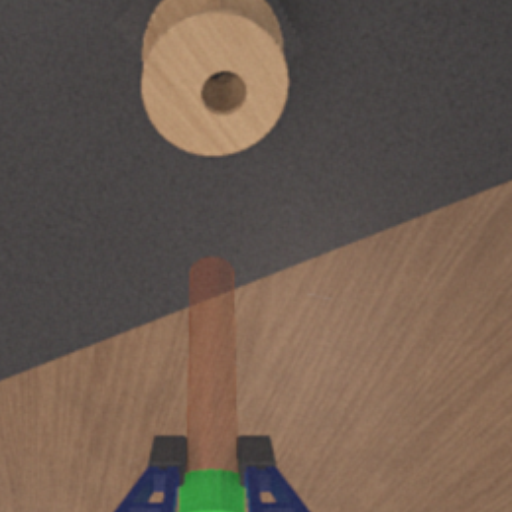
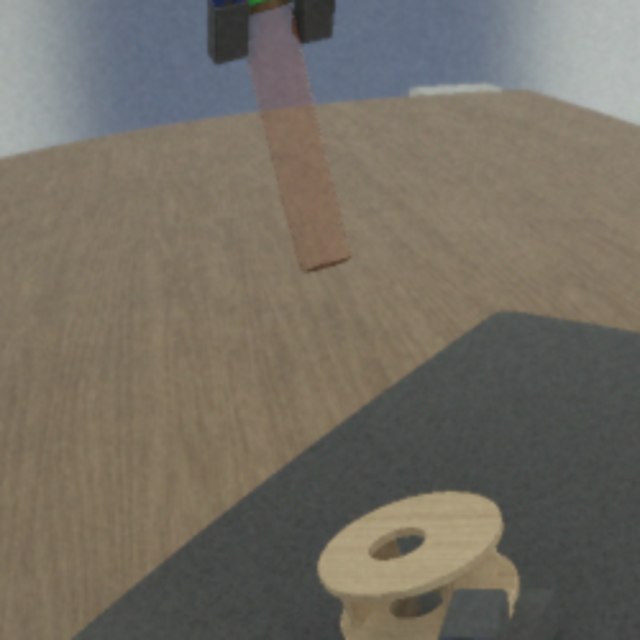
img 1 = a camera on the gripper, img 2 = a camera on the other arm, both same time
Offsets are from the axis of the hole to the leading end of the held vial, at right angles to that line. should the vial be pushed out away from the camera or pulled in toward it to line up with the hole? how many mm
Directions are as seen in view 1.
pulled in toward the camera, 8 mm
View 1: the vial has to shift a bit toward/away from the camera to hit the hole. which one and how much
toward, 8 mm
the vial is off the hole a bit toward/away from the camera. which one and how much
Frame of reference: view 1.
away, 8 mm
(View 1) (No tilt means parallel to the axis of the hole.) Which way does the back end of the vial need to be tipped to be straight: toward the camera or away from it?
The back end needs to be tipped toward the camera.
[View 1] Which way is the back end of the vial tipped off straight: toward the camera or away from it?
The back end is tipped away from the camera.
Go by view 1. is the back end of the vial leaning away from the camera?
yes
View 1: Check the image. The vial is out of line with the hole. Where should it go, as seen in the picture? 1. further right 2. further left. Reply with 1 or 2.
1
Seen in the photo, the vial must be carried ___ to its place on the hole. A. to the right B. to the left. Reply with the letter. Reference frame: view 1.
A
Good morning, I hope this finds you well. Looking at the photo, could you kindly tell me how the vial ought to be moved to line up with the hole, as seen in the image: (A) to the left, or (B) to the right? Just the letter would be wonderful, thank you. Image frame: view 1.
B
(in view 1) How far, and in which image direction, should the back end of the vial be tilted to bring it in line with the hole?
2° to the right
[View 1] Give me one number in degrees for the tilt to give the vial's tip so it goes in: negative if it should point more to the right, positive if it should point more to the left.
+2°
